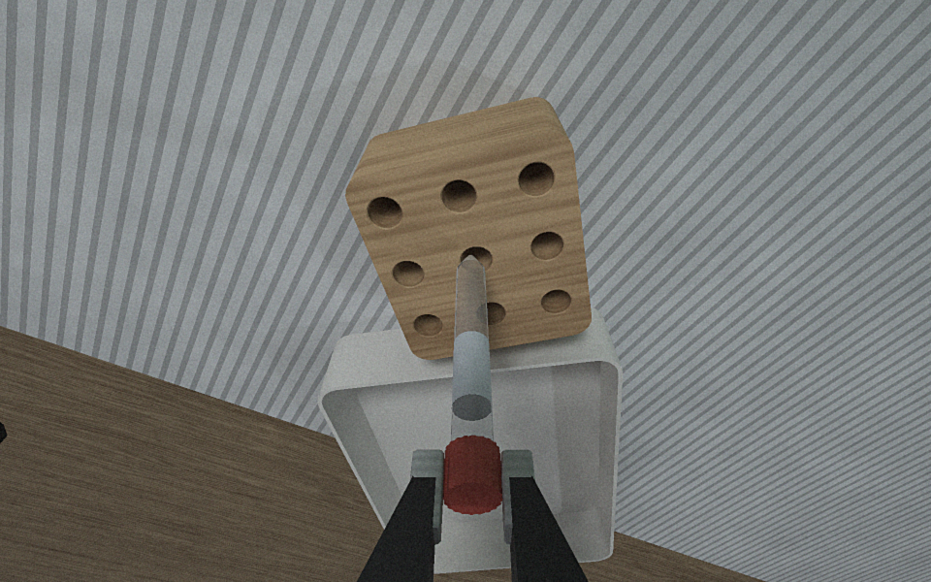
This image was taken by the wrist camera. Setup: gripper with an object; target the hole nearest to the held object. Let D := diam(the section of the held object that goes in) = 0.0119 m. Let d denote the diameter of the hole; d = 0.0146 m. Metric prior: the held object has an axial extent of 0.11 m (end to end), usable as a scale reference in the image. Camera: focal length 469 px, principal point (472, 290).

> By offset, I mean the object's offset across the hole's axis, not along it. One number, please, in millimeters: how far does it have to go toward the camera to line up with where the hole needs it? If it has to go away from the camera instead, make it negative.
-6 mm
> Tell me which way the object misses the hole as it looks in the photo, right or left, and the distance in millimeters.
Left, 3 millimeters
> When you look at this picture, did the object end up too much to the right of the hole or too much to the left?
left
